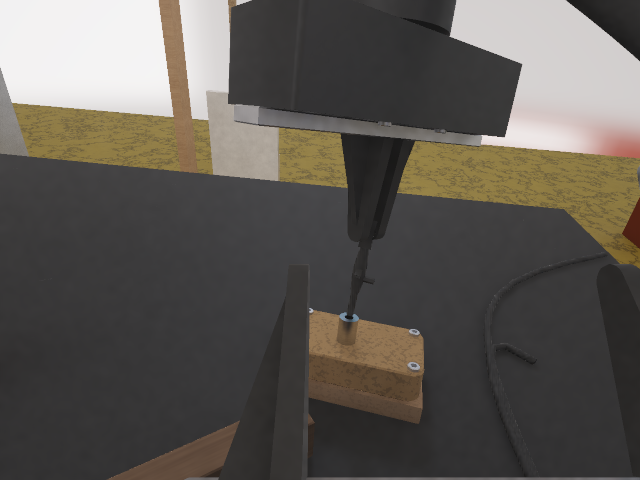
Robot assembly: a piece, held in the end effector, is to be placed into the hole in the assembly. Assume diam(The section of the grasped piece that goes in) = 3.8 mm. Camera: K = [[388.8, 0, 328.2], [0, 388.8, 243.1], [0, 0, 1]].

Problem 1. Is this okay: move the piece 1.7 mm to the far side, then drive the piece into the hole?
No. That move goes the wrong way. Swing the piece's rear end 4° left and 9° to the far side, pivoting on its tip. Shift the piece 1.7 mm to the near side. Then slide it straight in.

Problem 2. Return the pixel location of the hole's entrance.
(349, 317)

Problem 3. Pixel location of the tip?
(349, 314)

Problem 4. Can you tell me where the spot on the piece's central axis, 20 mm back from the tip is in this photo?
(356, 282)

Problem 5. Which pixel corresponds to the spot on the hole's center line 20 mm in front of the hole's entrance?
(353, 282)

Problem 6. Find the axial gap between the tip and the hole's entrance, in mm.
1.0

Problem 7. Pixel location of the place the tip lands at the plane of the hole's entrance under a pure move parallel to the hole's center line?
(349, 315)

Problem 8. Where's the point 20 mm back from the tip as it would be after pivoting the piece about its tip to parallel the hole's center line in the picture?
(354, 279)

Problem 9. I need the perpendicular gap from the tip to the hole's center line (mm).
1.7
